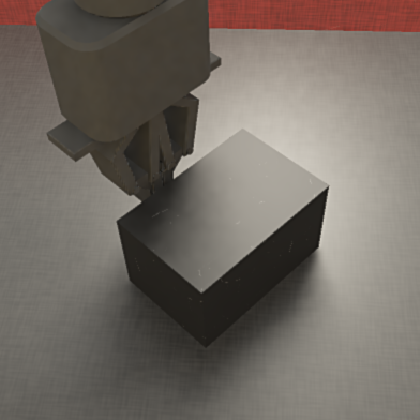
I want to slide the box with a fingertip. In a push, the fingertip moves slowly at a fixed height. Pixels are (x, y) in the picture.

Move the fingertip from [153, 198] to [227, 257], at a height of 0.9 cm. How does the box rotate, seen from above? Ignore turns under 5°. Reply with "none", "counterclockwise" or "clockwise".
none
